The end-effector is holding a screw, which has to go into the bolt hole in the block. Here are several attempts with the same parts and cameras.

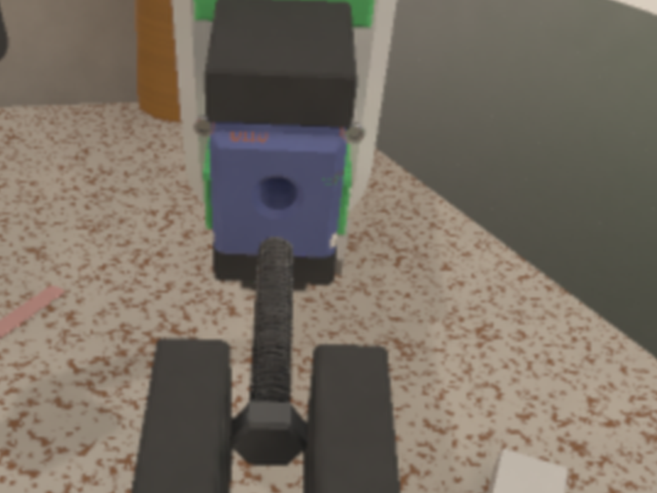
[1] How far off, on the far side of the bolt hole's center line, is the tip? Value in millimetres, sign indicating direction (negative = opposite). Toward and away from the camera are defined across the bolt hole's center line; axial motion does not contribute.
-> 0.0
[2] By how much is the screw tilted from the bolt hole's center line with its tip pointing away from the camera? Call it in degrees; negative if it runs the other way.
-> 0

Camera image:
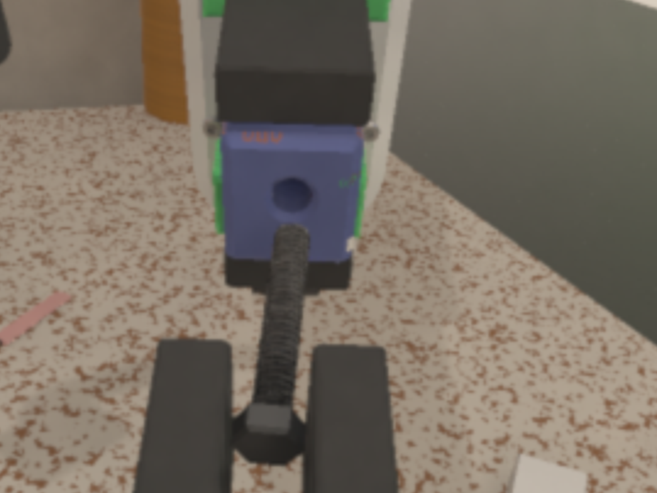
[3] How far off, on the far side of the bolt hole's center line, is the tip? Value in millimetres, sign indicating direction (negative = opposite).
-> 0.2
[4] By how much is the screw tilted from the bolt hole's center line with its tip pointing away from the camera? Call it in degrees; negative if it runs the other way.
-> -5

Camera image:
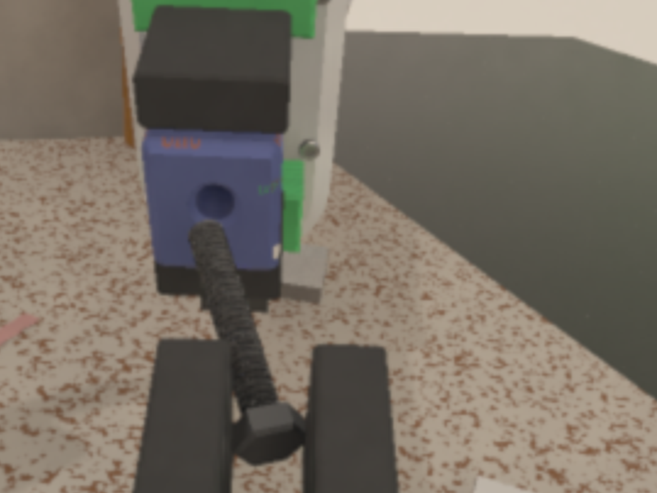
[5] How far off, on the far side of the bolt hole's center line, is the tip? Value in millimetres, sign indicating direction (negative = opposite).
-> -2.4
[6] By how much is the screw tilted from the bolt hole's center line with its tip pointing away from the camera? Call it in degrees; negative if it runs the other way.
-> -7

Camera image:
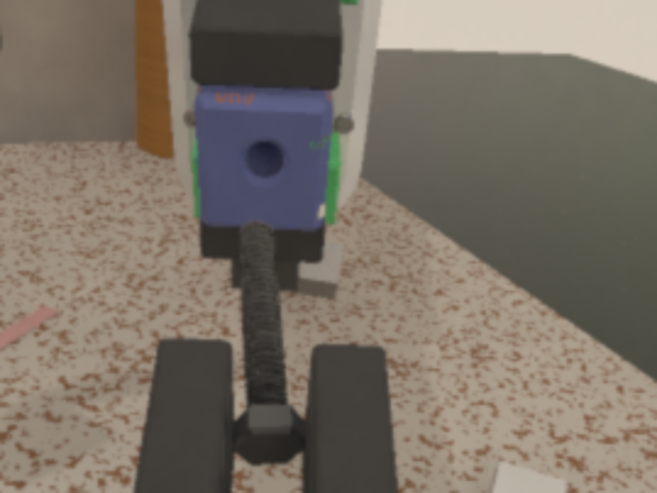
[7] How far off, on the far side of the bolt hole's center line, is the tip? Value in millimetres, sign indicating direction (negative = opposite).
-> 2.6
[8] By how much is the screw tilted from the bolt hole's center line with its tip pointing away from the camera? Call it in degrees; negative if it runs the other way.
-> -9

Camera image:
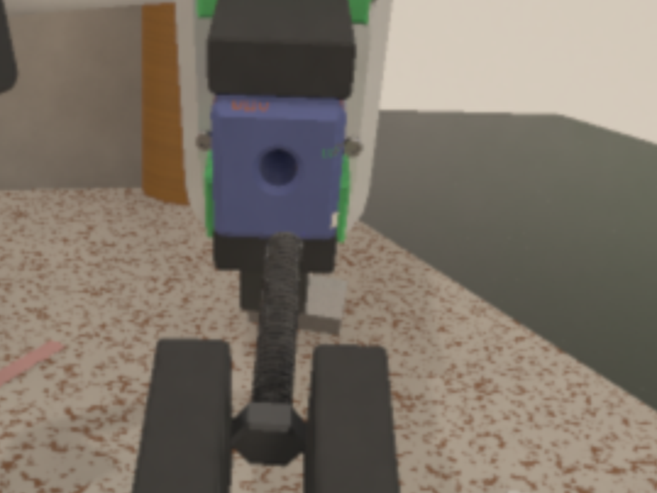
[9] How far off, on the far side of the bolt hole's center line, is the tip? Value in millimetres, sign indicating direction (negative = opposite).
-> 4.0
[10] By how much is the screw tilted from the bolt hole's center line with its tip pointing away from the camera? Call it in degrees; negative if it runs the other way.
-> -10

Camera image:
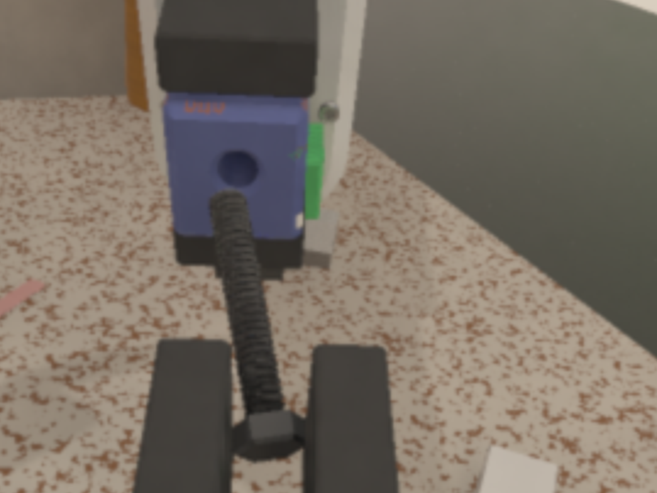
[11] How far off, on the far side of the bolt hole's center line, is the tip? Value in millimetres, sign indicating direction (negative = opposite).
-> -3.5
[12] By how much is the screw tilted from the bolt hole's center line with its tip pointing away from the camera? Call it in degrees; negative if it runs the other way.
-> -17

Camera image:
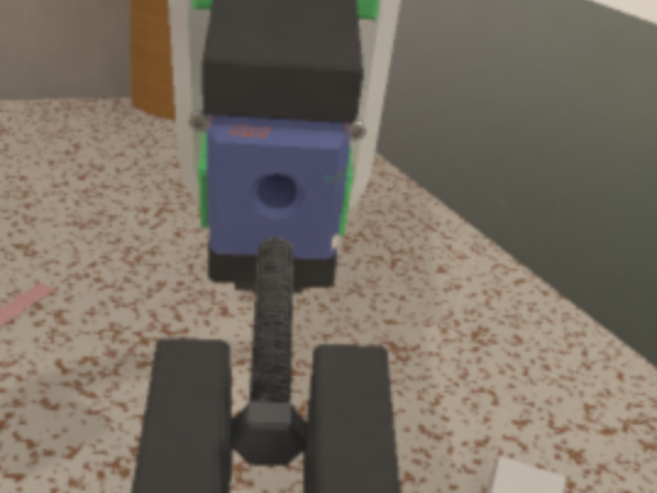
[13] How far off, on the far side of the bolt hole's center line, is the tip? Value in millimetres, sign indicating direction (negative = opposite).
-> 4.1
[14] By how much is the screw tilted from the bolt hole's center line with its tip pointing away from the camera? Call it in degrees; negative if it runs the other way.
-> 0

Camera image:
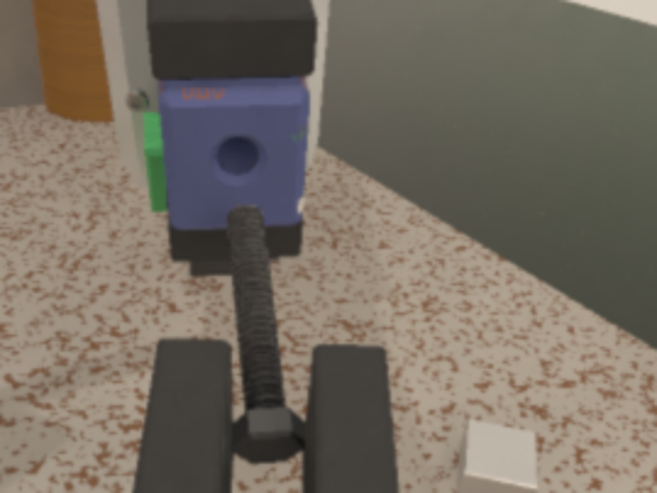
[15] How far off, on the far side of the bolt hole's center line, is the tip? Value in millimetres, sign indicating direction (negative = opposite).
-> 3.8
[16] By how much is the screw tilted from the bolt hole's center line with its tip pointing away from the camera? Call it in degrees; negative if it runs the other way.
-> -12
